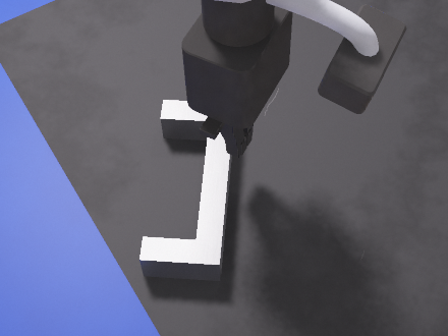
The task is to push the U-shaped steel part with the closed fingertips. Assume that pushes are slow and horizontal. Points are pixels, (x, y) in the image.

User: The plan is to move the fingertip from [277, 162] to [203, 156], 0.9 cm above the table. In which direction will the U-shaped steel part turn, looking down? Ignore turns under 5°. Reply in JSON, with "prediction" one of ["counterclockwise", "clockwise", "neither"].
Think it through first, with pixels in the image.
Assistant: In the image, it goes mostly left.
The center of mass is at [202, 187].
The push's line passes above the center of mass.
Pushing left, above the center of mass, turns it counterclockwise.
Answer: {"prediction": "counterclockwise"}
